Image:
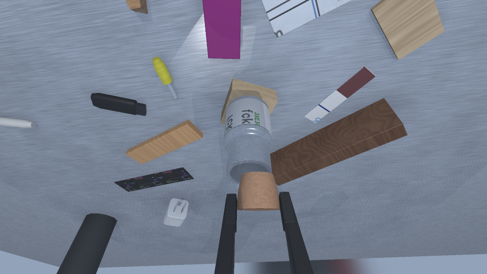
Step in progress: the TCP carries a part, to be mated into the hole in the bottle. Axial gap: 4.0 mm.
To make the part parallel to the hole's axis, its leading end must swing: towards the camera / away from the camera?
away
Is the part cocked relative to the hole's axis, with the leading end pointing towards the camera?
yes
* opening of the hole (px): (248, 173)
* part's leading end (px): (257, 175)
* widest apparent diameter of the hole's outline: 38 px
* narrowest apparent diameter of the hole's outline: 21 px
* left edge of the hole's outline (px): (229, 174)
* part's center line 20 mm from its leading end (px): (258, 204)
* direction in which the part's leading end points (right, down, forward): [0.00, -0.93, 0.38]
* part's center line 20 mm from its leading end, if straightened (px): (258, 201)
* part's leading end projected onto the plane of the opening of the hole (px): (257, 170)
